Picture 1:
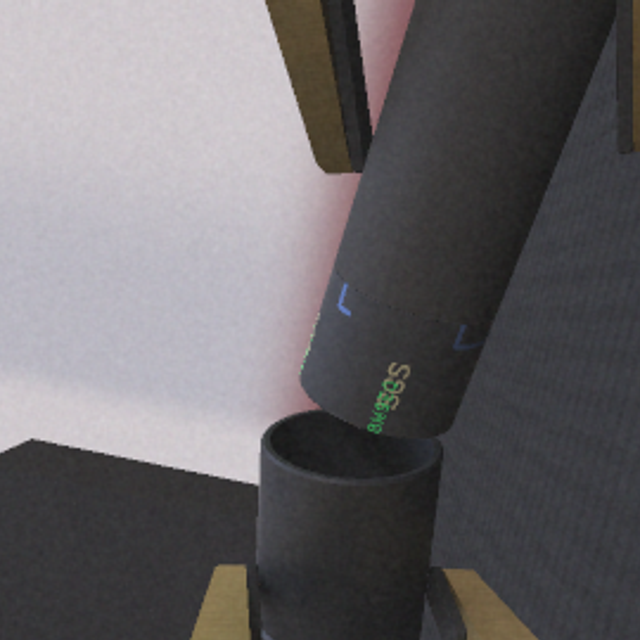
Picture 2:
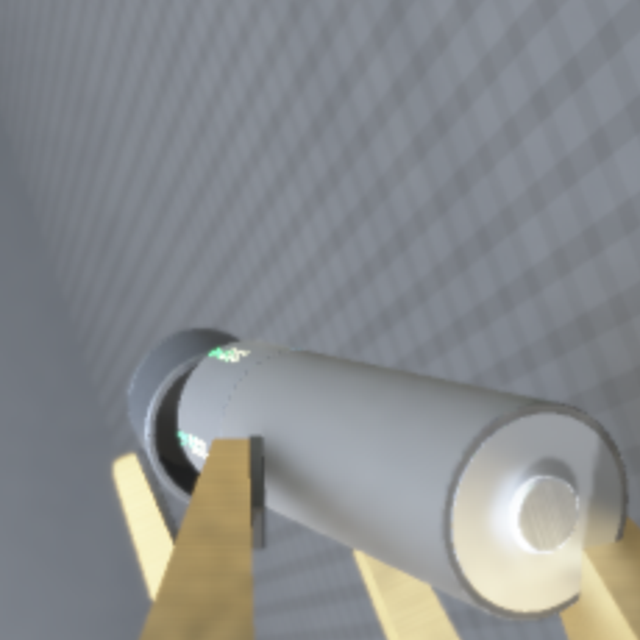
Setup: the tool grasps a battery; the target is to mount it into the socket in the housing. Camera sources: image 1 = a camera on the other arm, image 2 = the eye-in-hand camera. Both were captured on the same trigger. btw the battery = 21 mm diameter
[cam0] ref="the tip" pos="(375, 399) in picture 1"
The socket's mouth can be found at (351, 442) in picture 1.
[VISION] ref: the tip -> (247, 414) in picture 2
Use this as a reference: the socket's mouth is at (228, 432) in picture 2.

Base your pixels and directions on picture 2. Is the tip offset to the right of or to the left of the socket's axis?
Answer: Right
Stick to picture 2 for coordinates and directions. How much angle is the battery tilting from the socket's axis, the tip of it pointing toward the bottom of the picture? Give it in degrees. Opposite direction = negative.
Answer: 1
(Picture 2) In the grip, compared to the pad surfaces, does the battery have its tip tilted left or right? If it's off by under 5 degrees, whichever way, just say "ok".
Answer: Left
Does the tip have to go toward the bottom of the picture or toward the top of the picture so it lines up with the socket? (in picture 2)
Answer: Down
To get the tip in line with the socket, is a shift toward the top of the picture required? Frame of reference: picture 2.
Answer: No
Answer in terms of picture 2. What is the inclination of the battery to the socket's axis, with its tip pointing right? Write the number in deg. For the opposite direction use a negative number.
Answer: -13
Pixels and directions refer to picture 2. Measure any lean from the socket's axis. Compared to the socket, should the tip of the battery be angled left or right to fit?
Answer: Right.
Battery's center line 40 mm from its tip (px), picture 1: (486, 87)
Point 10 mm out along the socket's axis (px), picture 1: (357, 370)
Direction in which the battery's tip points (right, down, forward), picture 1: [-0.23, 0.80, 0.55]
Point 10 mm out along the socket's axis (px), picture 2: (239, 444)
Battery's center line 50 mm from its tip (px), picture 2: (430, 476)
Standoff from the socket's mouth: 5.1 mm
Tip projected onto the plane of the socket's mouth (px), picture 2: (241, 408)
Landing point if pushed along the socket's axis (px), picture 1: (372, 435)
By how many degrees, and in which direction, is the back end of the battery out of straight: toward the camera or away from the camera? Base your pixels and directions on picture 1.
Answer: 2°, toward the camera
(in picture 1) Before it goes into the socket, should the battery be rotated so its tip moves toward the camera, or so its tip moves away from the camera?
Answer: It should be rotated so its tip moves toward the camera.
